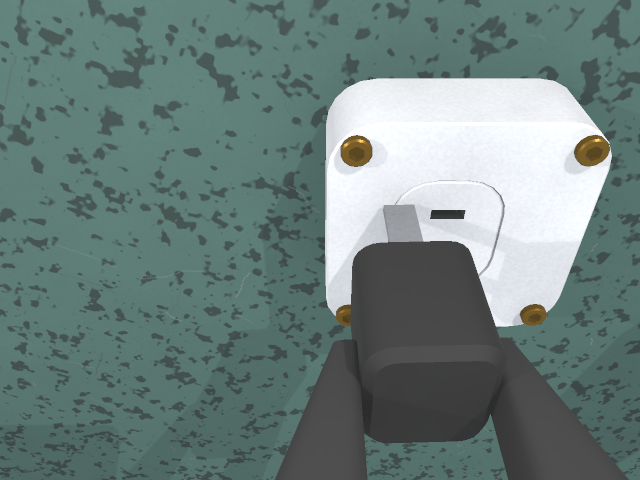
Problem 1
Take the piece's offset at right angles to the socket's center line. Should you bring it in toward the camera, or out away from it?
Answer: Out away from it

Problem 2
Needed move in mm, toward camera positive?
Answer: -5 mm

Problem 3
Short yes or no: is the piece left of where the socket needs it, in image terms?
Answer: Yes

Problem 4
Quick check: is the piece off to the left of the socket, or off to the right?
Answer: It's off to the left.
